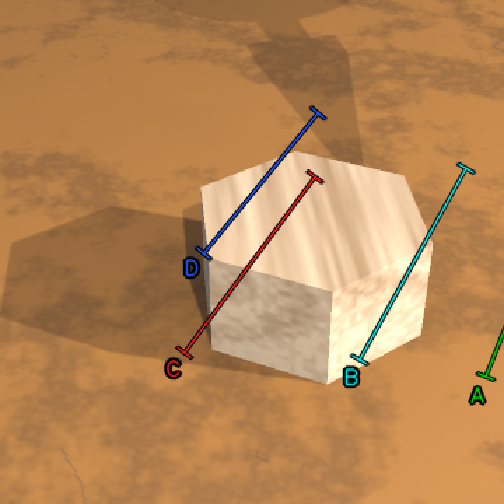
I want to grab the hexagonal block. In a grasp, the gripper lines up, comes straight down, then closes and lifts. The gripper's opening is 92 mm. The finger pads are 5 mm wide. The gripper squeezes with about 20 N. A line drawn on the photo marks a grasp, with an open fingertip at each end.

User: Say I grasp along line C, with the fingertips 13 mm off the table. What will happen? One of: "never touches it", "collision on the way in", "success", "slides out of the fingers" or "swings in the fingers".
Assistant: success
